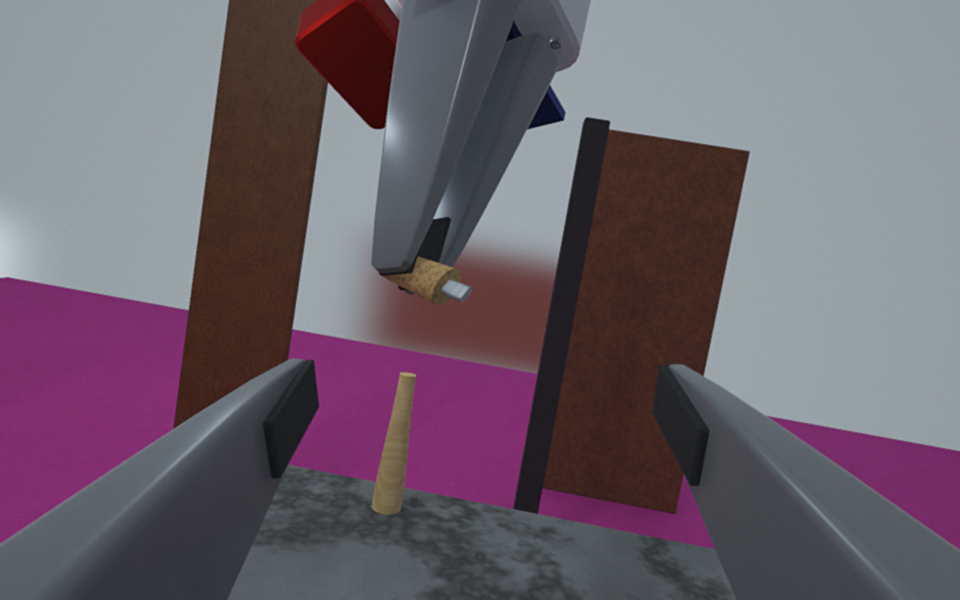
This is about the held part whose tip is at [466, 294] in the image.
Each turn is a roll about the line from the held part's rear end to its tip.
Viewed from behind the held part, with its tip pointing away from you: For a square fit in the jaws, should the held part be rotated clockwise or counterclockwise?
Clockwise

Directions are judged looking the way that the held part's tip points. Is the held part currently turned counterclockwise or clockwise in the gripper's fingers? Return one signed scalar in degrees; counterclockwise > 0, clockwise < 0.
11
